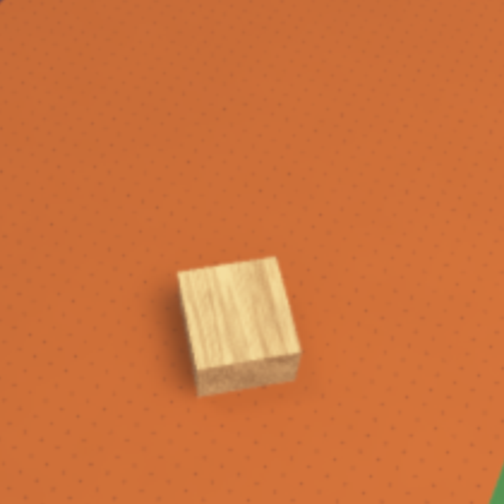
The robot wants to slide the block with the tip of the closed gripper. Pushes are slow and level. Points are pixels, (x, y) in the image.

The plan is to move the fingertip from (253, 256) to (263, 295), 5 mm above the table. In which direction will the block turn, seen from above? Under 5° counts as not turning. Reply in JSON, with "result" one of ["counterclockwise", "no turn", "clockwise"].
{"result": "clockwise"}
